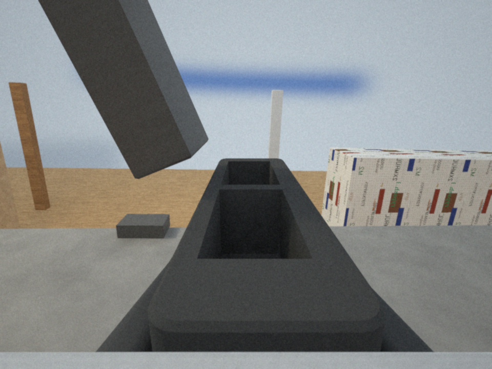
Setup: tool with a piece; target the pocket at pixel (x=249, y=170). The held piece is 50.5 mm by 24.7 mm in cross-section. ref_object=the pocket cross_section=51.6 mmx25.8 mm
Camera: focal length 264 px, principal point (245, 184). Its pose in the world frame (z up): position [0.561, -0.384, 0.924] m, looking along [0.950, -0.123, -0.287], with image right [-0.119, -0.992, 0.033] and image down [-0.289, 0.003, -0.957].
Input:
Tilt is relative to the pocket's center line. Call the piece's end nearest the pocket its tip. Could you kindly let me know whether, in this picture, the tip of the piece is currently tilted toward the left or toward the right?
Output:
The tip is tilted toward the right.
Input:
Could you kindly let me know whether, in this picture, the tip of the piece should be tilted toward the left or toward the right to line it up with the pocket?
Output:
The tip should be tilted toward the left.
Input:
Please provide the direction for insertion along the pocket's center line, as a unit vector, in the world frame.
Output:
[-0.01, -0.03, -1.00]
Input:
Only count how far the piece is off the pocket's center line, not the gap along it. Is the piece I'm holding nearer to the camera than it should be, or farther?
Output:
It's nearer than it should be.
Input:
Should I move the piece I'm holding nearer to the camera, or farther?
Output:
I should move it farther.
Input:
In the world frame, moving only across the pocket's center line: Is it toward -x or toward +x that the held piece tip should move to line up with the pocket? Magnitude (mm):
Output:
4.9 mm +x
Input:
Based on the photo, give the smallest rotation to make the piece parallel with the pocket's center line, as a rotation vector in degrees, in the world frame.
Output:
[22, -2, 0]
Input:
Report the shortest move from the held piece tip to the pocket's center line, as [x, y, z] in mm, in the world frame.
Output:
[4.9, -35.2, 1.1]
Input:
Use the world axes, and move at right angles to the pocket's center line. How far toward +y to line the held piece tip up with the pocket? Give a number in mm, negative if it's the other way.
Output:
-35.2
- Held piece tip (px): (179, 156)
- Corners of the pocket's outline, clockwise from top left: (228, 161), (269, 161), (280, 184), (220, 184)
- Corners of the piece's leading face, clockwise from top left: (139, 179), (171, 156), (207, 141), (190, 158)
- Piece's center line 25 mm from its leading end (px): (155, 107)
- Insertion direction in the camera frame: [0.00, 0.96, 0.28]
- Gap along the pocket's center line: 9.2 mm
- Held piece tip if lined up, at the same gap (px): (249, 153)
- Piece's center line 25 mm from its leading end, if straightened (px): (175, 103)
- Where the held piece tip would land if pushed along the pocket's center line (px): (180, 175)
